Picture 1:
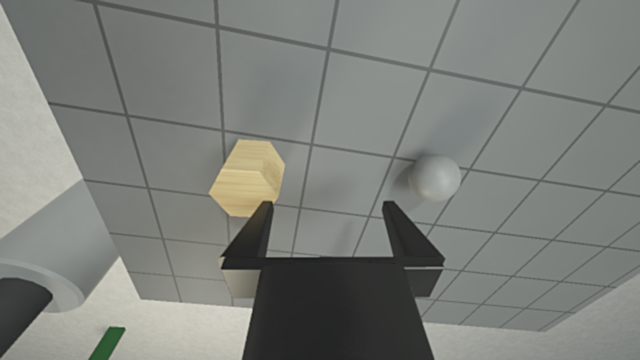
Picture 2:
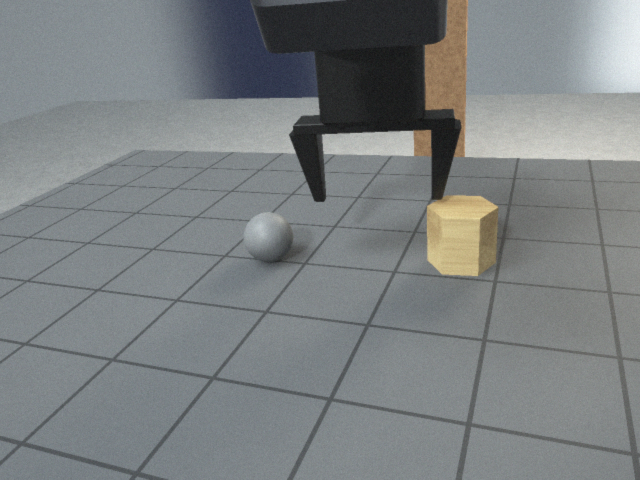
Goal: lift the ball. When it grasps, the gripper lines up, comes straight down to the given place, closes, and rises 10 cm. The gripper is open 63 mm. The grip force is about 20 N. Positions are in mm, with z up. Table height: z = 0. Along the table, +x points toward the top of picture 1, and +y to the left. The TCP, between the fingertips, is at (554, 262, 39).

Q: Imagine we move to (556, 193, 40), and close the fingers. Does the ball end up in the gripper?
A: No.
